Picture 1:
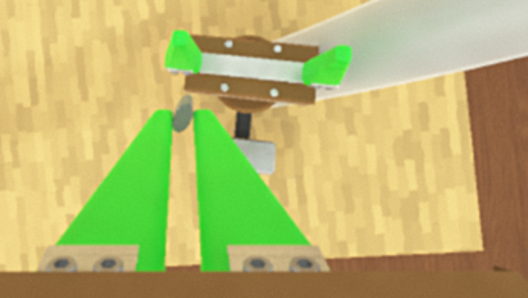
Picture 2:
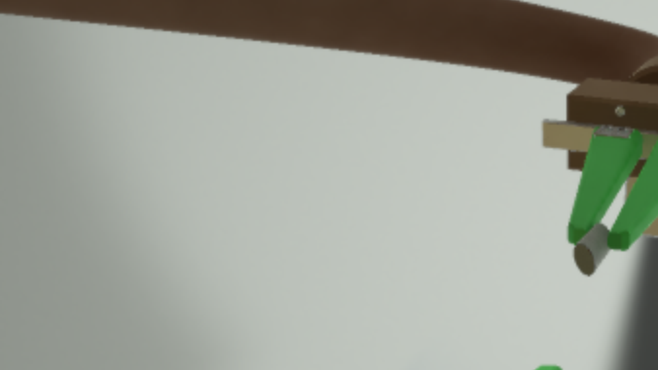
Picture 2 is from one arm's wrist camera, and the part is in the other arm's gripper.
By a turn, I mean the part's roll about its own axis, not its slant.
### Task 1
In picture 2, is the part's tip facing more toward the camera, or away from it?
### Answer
Toward

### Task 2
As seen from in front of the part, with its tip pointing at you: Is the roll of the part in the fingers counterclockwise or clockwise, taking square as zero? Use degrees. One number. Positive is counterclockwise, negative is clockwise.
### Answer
24
